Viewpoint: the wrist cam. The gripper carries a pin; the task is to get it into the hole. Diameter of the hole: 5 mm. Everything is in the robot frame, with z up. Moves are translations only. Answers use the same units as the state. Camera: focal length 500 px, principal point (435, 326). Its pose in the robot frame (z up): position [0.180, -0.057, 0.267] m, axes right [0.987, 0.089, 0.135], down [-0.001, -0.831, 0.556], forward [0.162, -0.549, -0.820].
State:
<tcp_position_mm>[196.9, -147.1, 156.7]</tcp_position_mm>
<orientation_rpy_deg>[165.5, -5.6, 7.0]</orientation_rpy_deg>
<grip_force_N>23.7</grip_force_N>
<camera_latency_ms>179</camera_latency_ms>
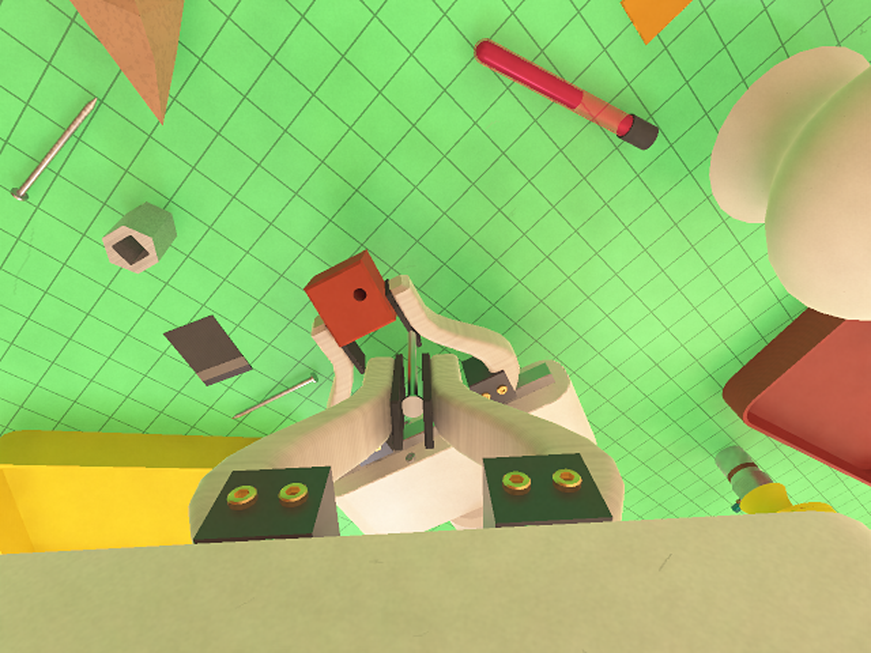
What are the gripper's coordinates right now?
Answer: [196.9, -147.1, 156.7]

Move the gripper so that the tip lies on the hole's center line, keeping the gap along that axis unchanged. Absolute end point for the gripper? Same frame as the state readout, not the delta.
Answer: [177.4, -139.0, 152.2]
